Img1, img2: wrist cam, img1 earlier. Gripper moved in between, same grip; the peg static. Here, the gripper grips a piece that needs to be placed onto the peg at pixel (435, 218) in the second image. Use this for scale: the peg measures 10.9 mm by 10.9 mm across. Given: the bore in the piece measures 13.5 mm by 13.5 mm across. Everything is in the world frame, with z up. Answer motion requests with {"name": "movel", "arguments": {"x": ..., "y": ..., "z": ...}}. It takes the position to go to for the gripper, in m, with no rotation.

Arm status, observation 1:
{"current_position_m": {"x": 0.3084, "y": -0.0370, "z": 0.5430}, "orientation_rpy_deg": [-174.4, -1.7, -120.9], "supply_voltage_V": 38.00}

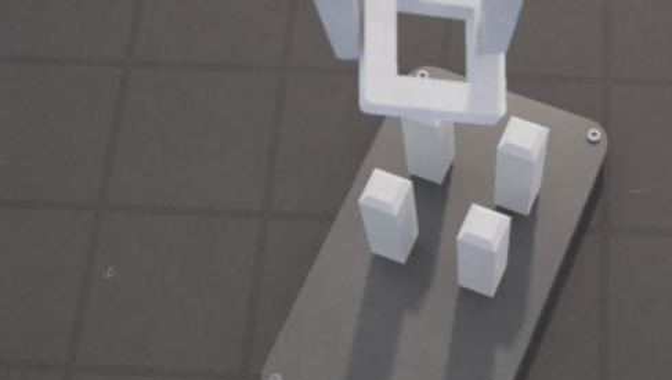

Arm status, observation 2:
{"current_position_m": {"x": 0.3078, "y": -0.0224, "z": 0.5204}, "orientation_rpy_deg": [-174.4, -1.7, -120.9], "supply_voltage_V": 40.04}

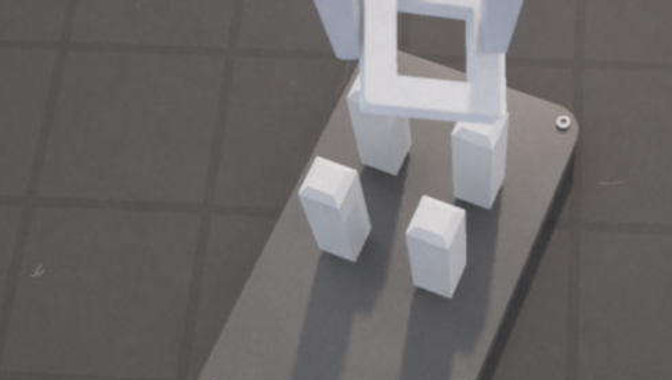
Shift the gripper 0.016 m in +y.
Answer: {"name": "movel", "arguments": {"x": 0.3078, "y": -0.0064, "z": 0.5204}}
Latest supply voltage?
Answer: 40.04 V
